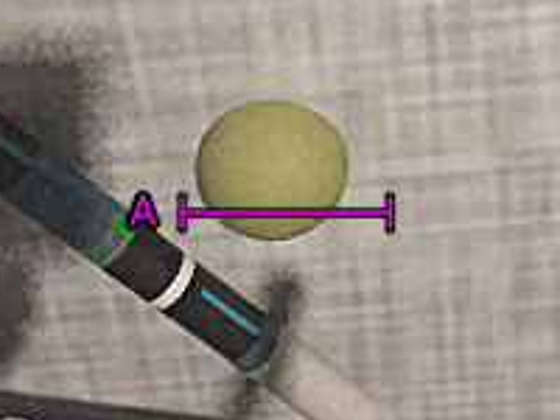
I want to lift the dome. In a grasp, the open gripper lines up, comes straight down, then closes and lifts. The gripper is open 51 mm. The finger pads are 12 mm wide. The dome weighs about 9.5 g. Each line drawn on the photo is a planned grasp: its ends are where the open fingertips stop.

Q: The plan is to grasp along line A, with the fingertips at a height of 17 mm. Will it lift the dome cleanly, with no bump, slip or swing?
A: No.
